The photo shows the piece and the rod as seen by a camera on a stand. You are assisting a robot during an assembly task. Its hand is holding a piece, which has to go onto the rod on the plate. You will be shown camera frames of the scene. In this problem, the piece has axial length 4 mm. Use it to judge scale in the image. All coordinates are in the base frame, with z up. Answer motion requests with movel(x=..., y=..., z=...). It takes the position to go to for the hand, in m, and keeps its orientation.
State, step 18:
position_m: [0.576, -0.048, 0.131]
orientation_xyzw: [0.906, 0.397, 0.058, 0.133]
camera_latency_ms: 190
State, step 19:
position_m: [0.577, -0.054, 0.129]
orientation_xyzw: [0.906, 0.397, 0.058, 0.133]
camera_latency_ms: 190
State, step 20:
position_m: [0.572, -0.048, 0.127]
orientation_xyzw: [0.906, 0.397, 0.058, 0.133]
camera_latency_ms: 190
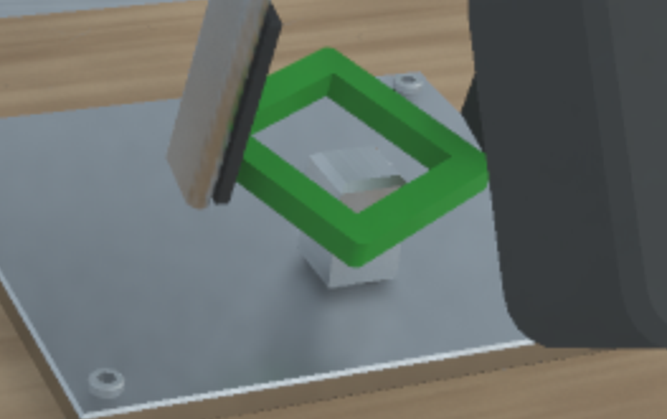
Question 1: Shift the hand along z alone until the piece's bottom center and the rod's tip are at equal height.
movel(x=0.572, y=-0.048, z=0.121)
